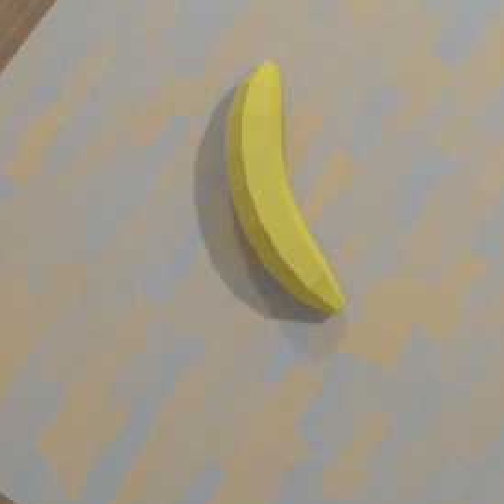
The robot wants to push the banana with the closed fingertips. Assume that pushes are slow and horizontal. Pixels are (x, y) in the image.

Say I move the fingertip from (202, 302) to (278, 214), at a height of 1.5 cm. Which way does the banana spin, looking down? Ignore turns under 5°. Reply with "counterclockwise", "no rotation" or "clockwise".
counterclockwise
